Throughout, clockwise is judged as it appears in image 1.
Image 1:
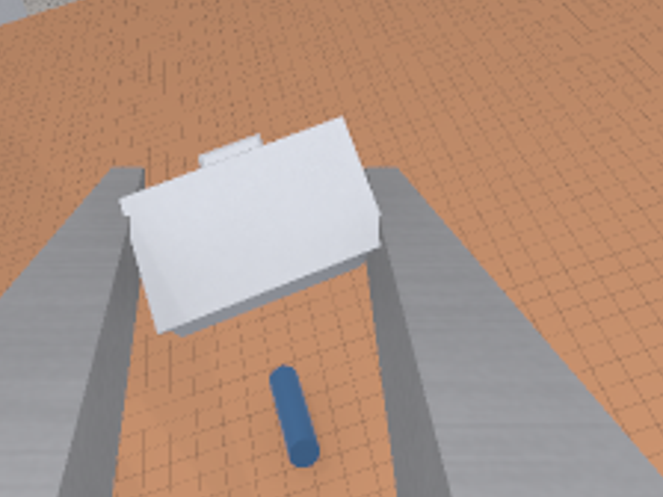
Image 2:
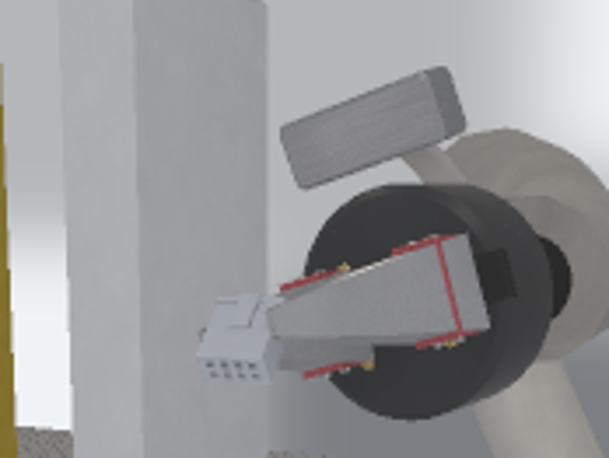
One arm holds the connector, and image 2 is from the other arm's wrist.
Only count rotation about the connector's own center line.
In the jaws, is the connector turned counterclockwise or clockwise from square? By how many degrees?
Counterclockwise, 19.7°

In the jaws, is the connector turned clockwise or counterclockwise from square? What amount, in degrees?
Counterclockwise, 19.7°
